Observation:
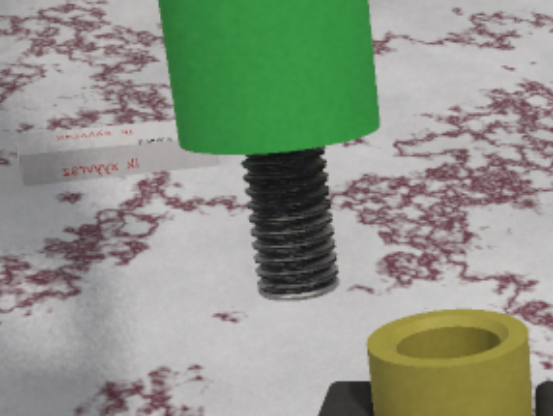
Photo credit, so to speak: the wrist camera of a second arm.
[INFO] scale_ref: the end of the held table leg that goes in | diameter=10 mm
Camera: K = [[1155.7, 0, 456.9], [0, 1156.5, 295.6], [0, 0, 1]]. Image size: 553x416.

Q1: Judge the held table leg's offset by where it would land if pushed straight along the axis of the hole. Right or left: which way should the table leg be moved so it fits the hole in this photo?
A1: right
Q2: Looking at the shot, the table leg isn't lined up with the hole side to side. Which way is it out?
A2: Left
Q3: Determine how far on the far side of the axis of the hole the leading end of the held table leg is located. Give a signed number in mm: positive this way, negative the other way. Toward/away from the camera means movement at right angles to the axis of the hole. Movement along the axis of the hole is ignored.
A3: 16.0
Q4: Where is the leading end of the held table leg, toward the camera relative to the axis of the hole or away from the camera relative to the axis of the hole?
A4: Away
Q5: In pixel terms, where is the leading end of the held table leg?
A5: (299, 288)
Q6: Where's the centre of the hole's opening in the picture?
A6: (447, 336)
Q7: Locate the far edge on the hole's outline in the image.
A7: (442, 319)
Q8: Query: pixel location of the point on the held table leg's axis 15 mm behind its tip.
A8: (284, 164)
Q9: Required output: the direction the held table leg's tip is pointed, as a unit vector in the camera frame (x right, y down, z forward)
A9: [0.07, 0.95, 0.31]
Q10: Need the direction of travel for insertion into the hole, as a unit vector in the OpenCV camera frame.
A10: [0.07, 0.95, 0.32]
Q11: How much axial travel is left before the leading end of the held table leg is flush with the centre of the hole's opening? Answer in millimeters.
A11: 2.0 mm
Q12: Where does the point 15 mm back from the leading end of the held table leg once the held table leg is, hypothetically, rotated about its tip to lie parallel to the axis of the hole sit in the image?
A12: (284, 164)
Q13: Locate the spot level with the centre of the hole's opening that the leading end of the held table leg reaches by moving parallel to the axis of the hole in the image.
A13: (301, 304)
